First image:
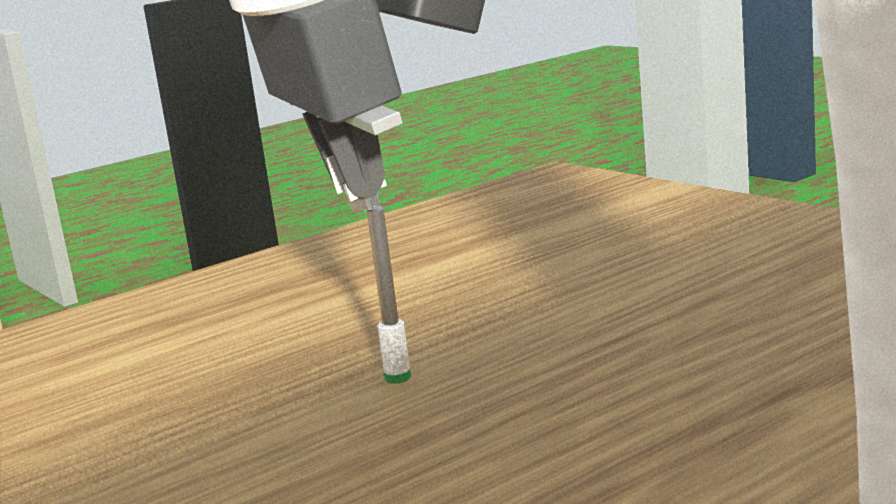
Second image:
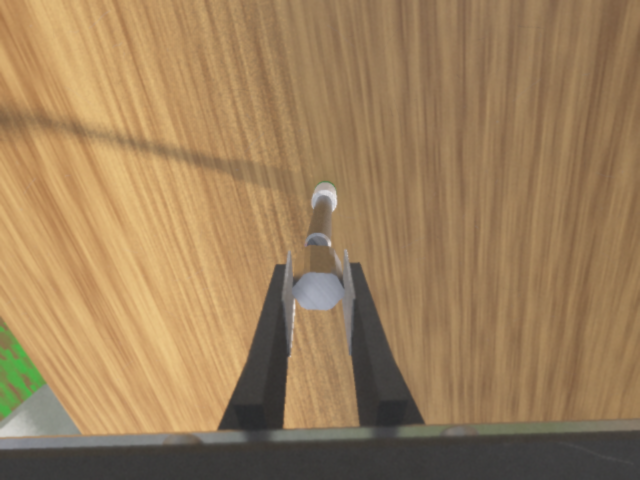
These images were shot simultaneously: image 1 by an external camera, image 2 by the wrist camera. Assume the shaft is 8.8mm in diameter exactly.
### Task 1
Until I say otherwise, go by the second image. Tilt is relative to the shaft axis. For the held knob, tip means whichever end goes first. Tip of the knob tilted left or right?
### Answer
Left
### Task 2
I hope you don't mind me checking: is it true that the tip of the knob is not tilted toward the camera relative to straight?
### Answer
No
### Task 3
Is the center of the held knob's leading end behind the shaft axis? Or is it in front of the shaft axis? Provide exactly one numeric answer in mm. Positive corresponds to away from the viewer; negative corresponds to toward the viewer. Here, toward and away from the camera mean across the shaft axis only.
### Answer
4.9
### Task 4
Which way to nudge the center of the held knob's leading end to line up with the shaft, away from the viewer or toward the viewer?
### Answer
Toward
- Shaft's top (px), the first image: [374, 207]
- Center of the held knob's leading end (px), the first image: [365, 205]
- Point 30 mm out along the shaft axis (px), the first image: [366, 149]
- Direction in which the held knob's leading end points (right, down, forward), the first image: [0.25, 0.87, 0.42]
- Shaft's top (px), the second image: [317, 246]
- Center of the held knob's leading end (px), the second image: [317, 262]
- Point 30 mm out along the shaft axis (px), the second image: [310, 295]
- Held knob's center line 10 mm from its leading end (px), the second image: [318, 282]
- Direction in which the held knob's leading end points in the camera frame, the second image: [-0.02, -0.52, 0.85]
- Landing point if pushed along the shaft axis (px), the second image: [318, 259]
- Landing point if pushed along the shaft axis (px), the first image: [365, 209]
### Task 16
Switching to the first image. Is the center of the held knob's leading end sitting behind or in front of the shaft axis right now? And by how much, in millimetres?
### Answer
In front, 2.0 mm
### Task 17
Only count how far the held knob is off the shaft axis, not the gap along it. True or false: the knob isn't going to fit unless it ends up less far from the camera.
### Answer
False
